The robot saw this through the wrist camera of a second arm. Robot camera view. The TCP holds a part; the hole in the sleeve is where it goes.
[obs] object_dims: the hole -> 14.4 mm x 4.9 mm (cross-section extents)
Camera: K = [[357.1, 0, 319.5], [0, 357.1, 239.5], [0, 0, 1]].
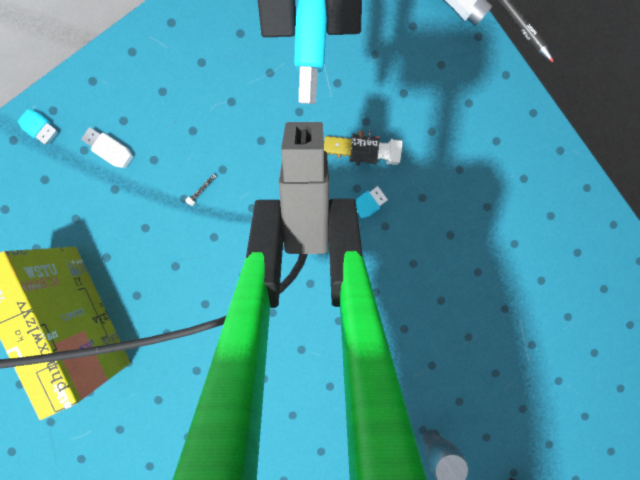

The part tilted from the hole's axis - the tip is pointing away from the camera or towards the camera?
towards
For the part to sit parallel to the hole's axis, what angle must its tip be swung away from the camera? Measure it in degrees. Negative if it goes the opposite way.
17
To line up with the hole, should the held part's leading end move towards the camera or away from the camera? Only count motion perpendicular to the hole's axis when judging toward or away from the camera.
towards
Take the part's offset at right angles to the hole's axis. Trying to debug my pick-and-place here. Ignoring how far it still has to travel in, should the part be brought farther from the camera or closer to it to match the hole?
Closer
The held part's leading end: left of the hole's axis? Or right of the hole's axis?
right
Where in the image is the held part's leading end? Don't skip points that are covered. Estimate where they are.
(307, 103)
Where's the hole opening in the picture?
(303, 134)
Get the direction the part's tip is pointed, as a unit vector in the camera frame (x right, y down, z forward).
[-0.06, 0.94, 0.35]
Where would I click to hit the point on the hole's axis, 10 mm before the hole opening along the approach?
(302, 100)
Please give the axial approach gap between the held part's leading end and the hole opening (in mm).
8.5 mm
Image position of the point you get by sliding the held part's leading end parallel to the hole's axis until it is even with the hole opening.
(308, 132)
